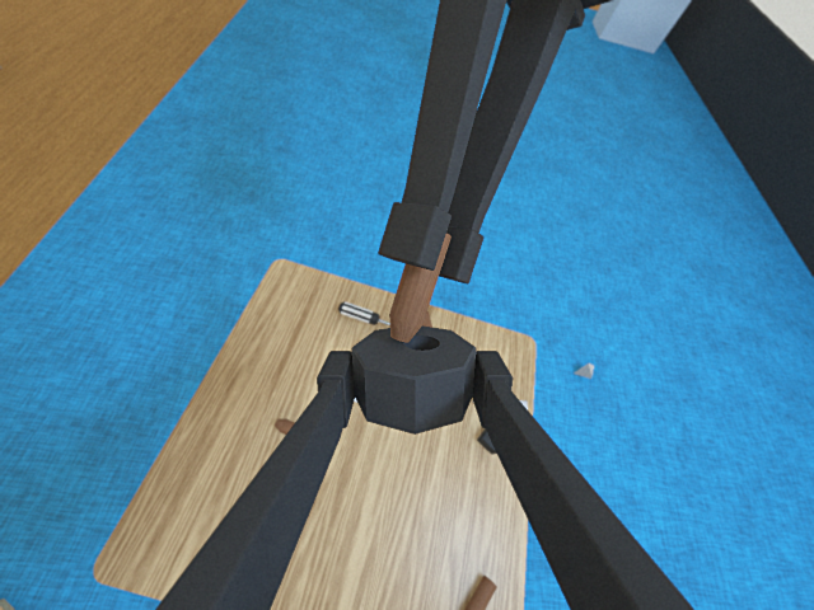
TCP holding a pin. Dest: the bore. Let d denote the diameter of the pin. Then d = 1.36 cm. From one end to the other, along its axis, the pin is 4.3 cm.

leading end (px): [399, 339]
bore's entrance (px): [421, 342]
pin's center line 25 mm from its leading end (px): [419, 277]
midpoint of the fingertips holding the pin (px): [424, 270]
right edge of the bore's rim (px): [439, 342]
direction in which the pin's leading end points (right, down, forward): [-0.30, 0.95, 0.06]
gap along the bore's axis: 2 mm
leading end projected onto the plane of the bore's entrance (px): [399, 344]
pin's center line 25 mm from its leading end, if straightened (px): [399, 276]

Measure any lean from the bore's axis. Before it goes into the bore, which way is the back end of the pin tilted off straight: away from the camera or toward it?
The back end is tilted 14° away from the camera.

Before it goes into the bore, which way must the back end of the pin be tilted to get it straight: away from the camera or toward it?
The back end must be tilted 14° toward the camera.

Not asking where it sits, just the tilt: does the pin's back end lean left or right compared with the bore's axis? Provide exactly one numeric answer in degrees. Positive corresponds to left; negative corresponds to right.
-17

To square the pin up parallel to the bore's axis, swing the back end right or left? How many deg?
left, 17°

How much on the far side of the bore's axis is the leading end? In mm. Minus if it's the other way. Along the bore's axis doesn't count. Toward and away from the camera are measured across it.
-1
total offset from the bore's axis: 9 mm
